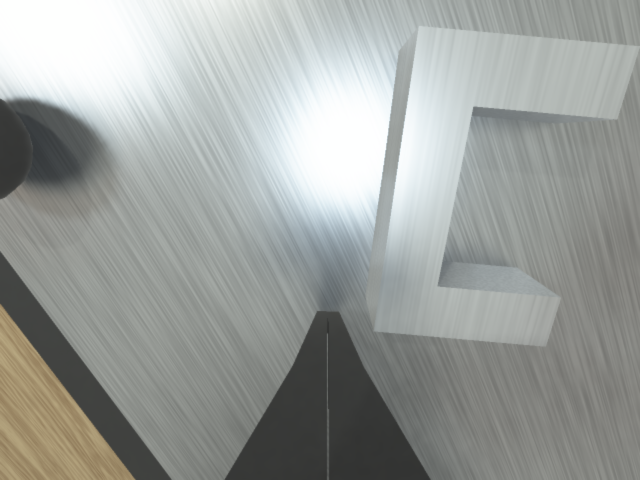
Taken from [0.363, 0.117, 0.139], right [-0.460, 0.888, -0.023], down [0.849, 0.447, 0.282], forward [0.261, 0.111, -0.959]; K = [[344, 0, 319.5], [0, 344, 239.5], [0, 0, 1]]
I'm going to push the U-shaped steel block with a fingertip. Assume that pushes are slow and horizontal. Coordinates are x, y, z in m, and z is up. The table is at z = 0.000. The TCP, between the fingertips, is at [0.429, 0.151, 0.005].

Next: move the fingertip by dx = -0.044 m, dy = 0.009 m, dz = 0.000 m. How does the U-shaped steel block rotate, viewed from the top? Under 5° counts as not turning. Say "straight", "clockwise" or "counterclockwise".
counterclockwise

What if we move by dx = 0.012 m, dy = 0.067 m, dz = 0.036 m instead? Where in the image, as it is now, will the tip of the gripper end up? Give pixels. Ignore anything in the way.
[475, 471]

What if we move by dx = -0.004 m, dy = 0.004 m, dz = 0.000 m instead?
[340, 313]

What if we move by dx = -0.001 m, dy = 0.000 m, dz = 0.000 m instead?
[328, 314]

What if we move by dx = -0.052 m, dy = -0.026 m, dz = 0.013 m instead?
[330, 186]
